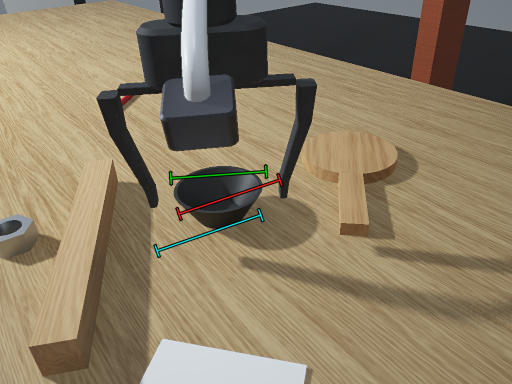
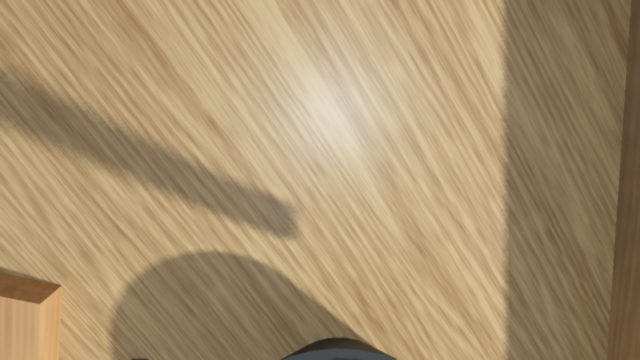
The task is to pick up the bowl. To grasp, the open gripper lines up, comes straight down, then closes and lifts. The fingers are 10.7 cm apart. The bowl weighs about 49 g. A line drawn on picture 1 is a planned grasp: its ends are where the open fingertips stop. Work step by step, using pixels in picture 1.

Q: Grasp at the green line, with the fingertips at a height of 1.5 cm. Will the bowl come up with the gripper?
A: Open fingertips: [170, 178] and [266, 171]
Way in: clear.
Between the pads: nothing. They close 0.5 cm to the side of it.
Answer: No
